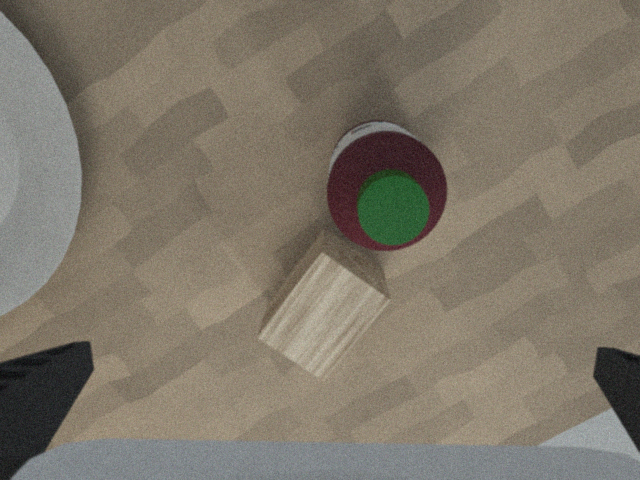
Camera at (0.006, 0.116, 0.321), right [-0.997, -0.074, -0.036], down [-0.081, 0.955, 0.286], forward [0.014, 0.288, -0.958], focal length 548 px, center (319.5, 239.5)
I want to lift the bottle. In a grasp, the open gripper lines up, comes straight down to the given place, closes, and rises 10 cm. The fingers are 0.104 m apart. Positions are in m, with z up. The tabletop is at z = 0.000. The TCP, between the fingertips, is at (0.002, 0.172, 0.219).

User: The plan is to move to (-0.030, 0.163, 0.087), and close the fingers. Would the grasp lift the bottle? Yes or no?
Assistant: Yes

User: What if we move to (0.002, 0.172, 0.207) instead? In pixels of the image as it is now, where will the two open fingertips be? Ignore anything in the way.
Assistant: (114, 330) and (571, 335)

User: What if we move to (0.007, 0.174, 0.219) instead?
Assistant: (68, 360) and (567, 367)
